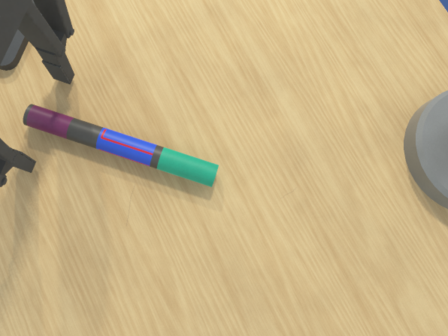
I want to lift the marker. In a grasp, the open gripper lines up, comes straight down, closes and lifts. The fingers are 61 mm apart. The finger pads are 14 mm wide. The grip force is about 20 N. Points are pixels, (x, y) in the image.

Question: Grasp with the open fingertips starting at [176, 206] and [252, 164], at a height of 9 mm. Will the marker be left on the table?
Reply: Yes.
